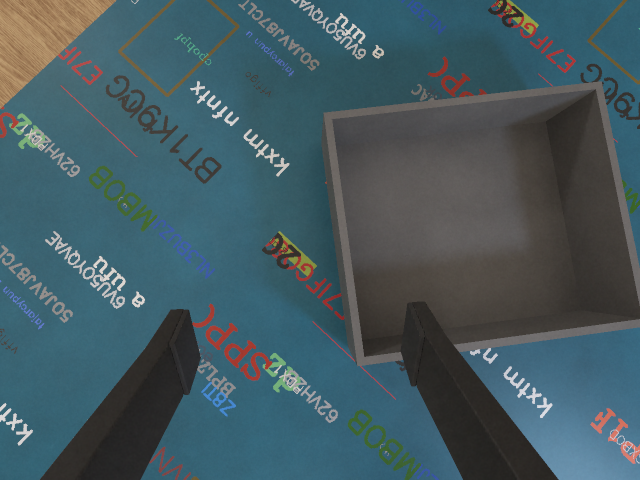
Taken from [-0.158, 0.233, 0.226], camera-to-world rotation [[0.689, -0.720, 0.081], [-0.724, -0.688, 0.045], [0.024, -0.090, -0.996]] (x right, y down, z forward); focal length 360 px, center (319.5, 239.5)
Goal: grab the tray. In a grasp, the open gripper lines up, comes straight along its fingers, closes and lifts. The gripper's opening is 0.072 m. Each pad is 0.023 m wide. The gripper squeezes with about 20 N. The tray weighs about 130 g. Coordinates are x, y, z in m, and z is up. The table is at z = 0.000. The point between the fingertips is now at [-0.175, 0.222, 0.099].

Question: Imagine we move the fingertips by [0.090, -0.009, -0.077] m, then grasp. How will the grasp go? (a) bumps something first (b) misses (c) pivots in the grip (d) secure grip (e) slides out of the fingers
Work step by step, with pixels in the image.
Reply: Open fingertips: [361, 206] and [484, 203]
Their height above the table: 0.022 m
Way in: a finger hits the tray at [350, 256].
Answer: a

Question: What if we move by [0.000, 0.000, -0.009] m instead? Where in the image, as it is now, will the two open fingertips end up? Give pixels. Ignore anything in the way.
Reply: [202, 330] and [397, 324]

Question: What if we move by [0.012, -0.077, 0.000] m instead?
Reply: [381, 467] and [590, 458]
